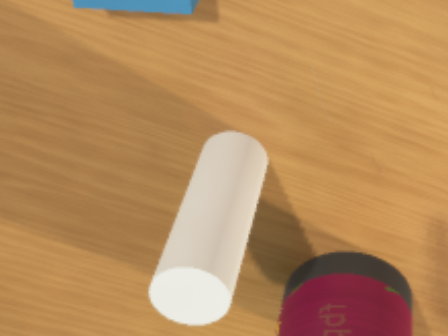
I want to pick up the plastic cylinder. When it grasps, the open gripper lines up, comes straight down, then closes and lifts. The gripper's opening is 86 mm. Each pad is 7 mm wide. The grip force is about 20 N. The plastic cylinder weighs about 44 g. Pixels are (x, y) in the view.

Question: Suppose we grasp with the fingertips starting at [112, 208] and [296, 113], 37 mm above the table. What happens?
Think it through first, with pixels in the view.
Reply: Way in: clear.
Between the pads: nothing. They close 5 mm to the side of it.
Answer: The fingers miss it, and close on air.
